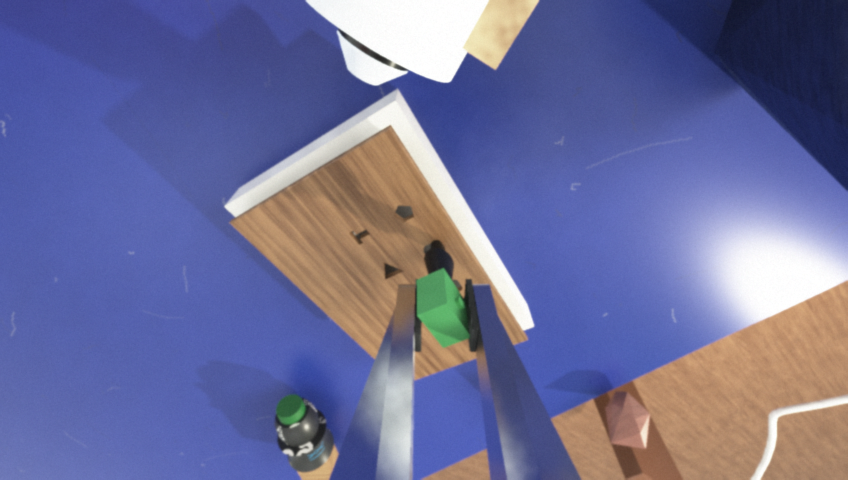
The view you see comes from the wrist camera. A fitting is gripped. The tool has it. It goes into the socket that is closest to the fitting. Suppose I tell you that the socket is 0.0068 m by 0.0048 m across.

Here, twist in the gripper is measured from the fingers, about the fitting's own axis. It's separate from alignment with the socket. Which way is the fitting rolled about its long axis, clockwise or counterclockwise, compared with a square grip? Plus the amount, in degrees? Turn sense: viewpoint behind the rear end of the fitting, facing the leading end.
counterclockwise, 29°

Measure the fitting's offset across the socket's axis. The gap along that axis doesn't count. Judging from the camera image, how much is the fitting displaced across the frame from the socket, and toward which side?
2.0 mm toward the right

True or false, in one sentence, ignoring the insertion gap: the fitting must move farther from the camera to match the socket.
True, it must move farther from the camera.

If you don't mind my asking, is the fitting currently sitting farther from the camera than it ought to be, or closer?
closer
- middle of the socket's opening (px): (432, 252)
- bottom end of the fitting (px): (437, 246)
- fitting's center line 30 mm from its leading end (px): (443, 312)
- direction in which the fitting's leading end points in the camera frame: [-0.02, -0.57, 0.82]
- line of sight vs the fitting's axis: 36°
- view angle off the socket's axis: 38°
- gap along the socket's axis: 0.2 mm
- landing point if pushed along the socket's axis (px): (437, 246)
